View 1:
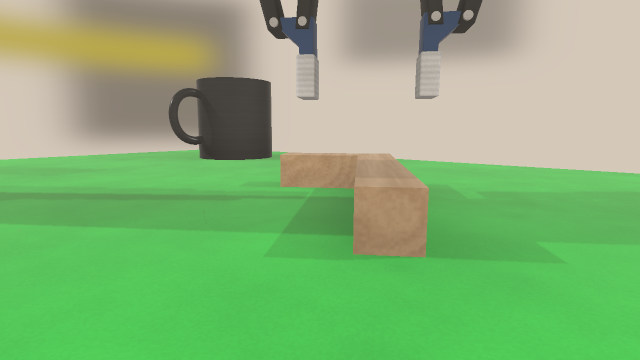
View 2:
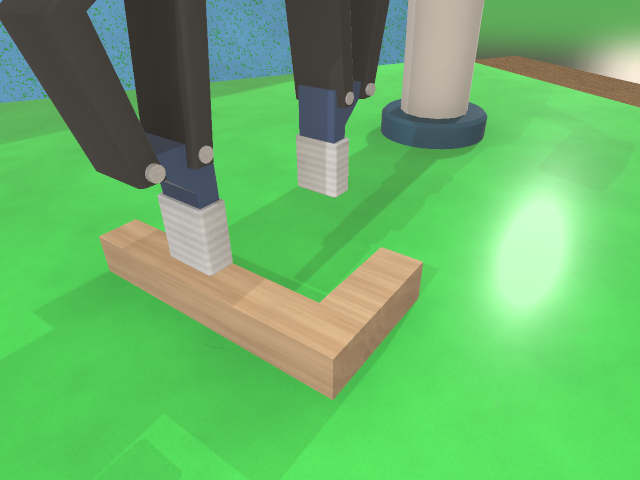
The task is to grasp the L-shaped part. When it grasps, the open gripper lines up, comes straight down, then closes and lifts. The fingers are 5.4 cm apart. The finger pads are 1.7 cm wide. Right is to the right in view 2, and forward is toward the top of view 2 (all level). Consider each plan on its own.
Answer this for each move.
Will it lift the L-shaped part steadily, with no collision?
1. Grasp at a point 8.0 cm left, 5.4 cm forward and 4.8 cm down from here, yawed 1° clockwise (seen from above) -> Yes.
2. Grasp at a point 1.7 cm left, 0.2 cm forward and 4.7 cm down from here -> Yes.
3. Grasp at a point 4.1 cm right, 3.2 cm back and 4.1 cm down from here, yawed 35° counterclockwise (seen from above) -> No.
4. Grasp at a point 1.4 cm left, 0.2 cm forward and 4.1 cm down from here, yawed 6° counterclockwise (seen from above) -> Yes.
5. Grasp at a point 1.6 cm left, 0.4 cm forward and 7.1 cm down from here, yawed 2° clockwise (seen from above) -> No.
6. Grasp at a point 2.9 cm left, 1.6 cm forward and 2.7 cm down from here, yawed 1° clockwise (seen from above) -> No.
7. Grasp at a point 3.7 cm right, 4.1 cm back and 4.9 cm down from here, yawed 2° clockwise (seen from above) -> No.
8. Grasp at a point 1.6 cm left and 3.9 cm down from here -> Yes.
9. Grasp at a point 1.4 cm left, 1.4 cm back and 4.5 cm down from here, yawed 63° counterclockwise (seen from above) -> No.
